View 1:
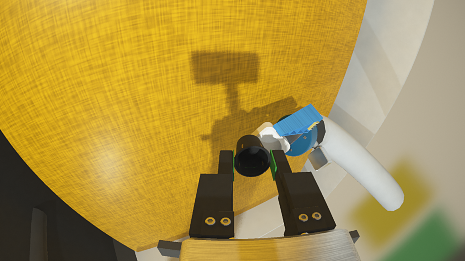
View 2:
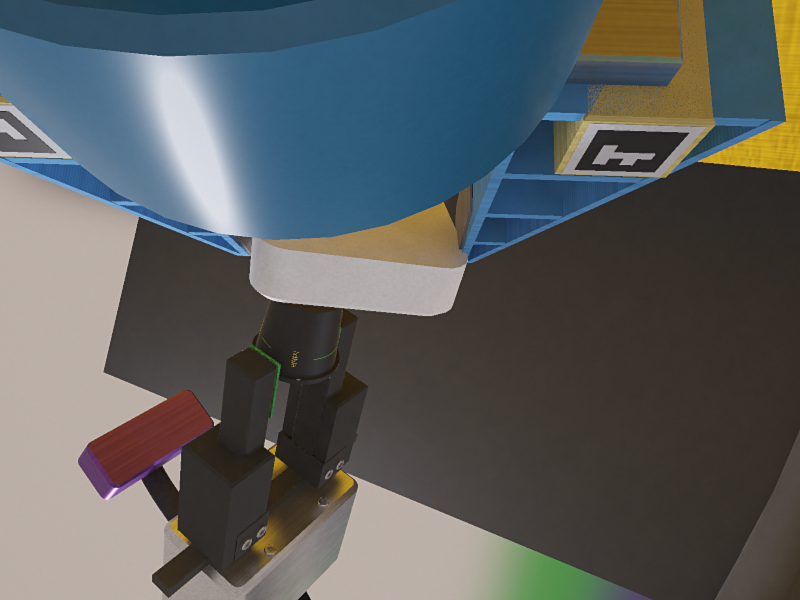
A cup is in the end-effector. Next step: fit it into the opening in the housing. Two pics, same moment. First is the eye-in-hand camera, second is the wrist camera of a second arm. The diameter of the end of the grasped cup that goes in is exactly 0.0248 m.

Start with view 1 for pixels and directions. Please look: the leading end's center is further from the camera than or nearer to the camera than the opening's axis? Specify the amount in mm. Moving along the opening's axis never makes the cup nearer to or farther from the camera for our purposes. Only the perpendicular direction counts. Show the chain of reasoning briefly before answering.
View 1: leading end at (248, 145), opening at (266, 149)
View 2: leading end at (310, 291), opening at (343, 263)
Let g be the gap along the axis, d the offset away from view 1's camera, and s the offset to the right in view 1
s ≈ -18.3 mm
In view 1 it looks -8.7 mm out along the axis: 0.56 g + 0.83 d + 0.06 s = -8.7
In view 2 it looks 12.1 mm out along the axis: 0.86 g + 0.38 d + 0.35 s = 12.1
Solving: g = 36.4 mm, d = -33.7 mm
So: 33.7 mm nearer

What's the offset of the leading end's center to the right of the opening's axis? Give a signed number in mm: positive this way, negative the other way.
-18.3

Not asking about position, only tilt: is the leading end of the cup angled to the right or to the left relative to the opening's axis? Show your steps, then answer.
Leading end at (248, 145)
20 mm back along its center line: (251, 156)
If it were straight, that would be at (250, 157)
The difference has a component of 1.0 px to the right
At about 1.11 px/mm, that's 1.0 / 1.11 = 0.9 mm
Its tail end leans asin(0.9 / 20) = 3° that way, so its leading end points to the left
So: Left
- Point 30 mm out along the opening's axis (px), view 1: (270, 164)
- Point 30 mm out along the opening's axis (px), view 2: (326, 348)
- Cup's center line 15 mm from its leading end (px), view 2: (302, 325)
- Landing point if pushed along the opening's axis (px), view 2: (327, 197)
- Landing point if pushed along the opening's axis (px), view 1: (246, 128)

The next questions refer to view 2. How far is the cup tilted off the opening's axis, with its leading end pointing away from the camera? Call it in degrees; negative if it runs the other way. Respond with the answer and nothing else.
1
